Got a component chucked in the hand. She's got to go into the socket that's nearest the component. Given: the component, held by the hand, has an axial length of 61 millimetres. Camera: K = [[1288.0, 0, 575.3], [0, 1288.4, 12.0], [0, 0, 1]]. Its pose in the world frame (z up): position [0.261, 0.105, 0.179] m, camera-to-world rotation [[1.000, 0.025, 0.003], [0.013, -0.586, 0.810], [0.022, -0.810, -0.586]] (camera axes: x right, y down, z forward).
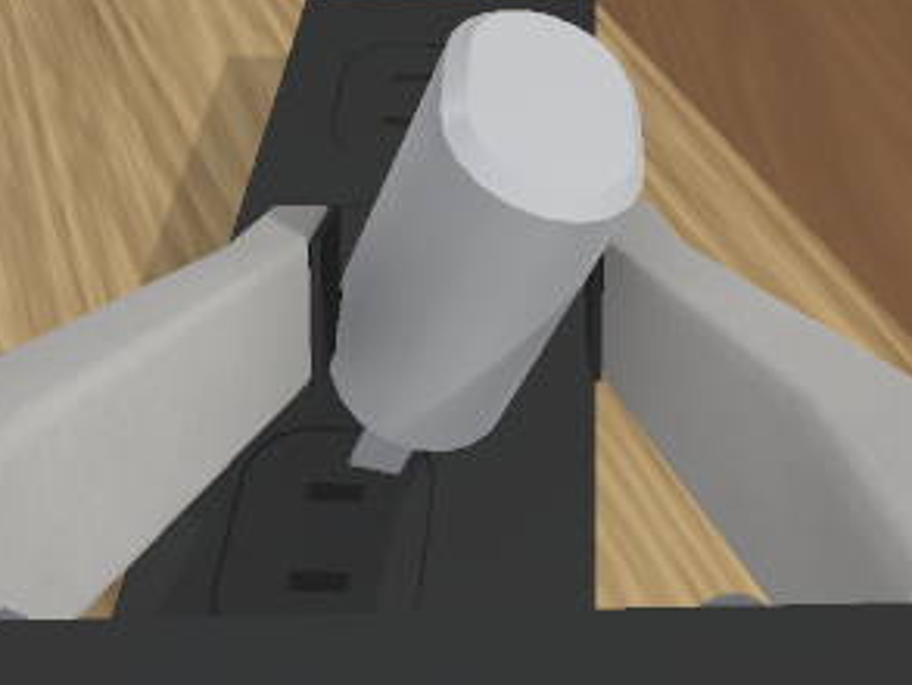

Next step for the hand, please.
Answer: Tilt the component's top 19.9° to the left and 7.1° away from the viewer, pivoting on its tip. Twist it 2.6° clockwise, as seen from its top. Shift the component 0.84 cm to the left and 0.68 cm toward the viewer. Then push it straight in.

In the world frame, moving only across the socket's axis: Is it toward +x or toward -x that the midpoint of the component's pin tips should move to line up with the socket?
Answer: -x

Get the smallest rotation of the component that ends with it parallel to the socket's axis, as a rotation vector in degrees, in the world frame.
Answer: [-1, -21, 0]

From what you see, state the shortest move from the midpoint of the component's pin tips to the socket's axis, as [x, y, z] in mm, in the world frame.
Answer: [-6.3, -8.8, 0.0]

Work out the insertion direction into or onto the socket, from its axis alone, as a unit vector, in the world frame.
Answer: [0.00, 0.00, -1.00]

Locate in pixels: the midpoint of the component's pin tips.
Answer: (378, 422)

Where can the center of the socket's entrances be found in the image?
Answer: (327, 533)

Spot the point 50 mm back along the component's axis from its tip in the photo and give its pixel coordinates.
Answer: (514, 165)

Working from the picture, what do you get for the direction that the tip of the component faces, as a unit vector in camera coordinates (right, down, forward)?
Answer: [-0.38, 0.73, 0.56]

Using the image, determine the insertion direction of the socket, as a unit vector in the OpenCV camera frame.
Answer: [-0.02, 0.81, 0.59]

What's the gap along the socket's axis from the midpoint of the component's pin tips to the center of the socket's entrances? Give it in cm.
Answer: 1.16 cm

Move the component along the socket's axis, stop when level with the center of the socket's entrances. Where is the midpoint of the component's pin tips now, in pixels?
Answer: (384, 475)

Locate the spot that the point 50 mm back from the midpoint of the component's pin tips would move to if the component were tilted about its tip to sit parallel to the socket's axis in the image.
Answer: (347, 130)
